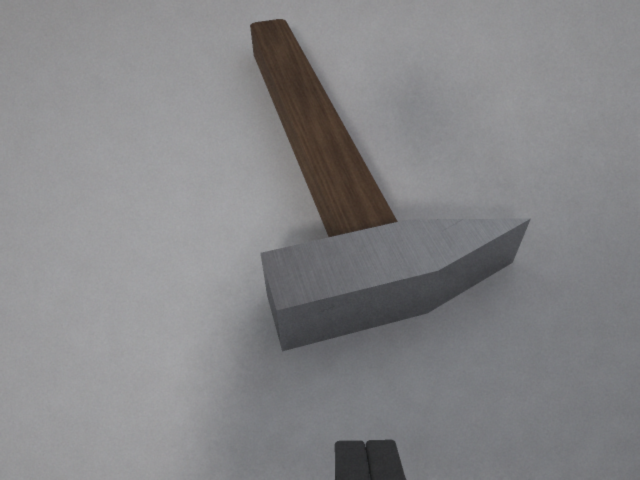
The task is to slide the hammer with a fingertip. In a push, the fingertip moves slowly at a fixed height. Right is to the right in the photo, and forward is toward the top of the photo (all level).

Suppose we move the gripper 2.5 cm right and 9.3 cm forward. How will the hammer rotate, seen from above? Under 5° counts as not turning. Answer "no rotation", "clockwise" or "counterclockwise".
counterclockwise

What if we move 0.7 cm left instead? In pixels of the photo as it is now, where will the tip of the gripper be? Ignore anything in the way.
(338, 456)
